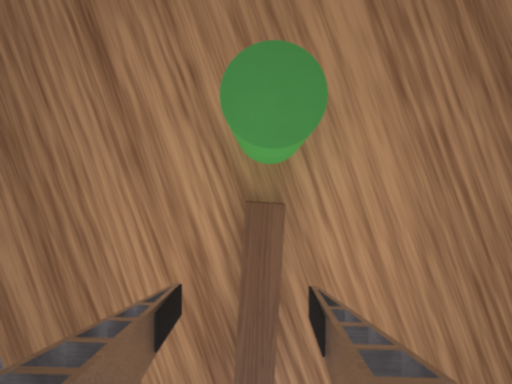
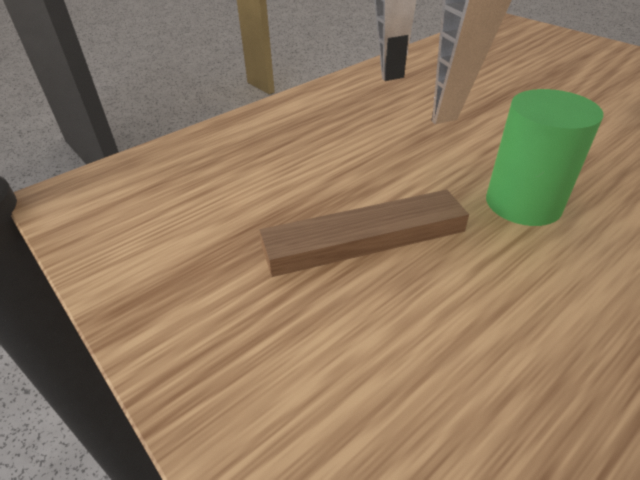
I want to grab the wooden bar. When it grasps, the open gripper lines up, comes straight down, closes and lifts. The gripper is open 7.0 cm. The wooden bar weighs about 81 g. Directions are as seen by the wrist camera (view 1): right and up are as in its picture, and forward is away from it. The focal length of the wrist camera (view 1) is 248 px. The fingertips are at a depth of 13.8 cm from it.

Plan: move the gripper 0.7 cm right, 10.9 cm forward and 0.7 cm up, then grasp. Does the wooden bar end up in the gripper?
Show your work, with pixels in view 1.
Open fingertips: [221, 244] and [291, 245]
Their height above the table: 1.2 cm
Way in: clear.
The fingers overlap it by 0.8 cm from their tips.
Width at the pads: 3.8 cm
Once gripped, the pads press on it head-on.
Weight: about 81 g
Center of mass: [259, 290], 4.6 cm horizontally from the middle of where it's gripped
The pads can hold that.
Answer: Yes
